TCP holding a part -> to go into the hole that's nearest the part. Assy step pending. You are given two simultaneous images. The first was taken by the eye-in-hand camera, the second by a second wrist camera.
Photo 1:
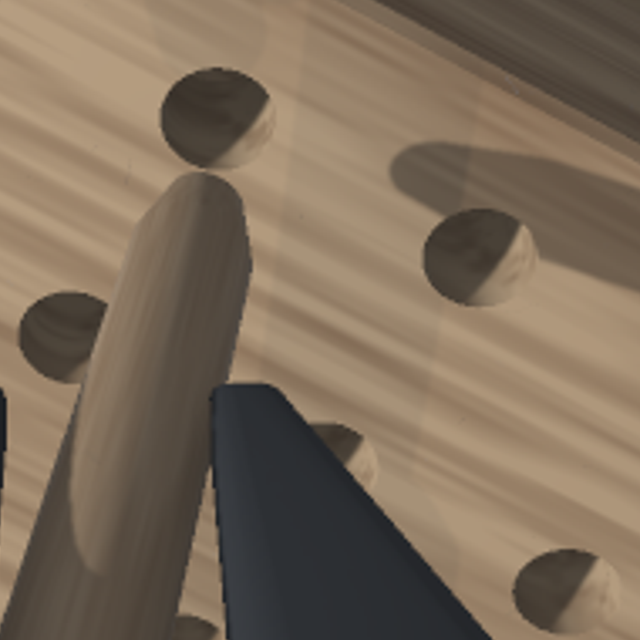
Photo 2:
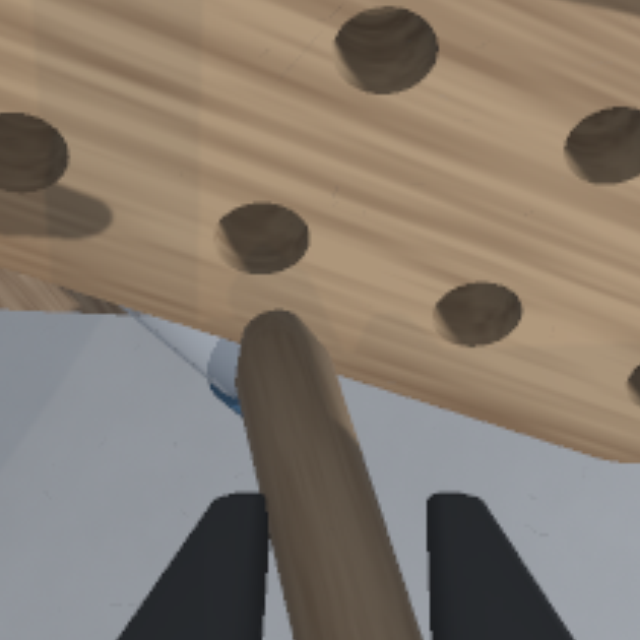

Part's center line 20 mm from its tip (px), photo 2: (318, 499)
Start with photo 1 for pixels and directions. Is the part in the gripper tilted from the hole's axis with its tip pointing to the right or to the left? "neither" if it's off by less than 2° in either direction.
Right
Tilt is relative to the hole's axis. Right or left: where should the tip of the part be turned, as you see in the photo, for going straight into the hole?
left
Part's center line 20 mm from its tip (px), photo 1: (145, 418)
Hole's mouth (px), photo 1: (218, 119)
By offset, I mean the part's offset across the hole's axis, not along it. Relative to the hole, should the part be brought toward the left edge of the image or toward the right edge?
It should be brought toward the right edge.
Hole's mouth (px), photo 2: (261, 239)
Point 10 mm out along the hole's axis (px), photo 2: (261, 311)
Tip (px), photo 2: (273, 334)
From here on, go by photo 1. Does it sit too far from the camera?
No.
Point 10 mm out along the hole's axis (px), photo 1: (219, 193)
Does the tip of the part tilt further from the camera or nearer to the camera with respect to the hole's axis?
Nearer
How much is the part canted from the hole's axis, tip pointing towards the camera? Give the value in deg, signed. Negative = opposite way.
4.1
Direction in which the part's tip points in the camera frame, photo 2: [-0.25, -0.48, 0.84]
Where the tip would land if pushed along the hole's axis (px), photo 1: (205, 111)
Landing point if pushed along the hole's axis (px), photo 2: (272, 244)
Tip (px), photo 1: (204, 204)
